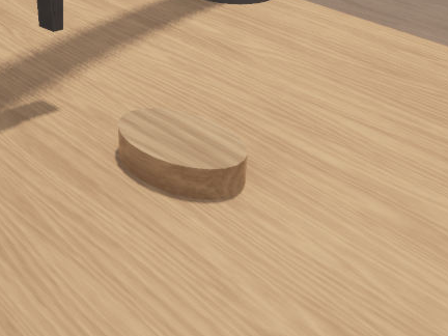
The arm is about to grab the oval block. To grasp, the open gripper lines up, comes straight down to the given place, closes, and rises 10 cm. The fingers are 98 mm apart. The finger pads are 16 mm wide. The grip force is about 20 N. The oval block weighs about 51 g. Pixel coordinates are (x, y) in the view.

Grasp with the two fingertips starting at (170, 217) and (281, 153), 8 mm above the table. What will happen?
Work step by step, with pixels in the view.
Way in: clear.
The fingers overlap it by 12 mm from their tips.
They only catch its edge, so the first finger pushes it aside.
Answer: A finger catches its edge, and pushes it aside.
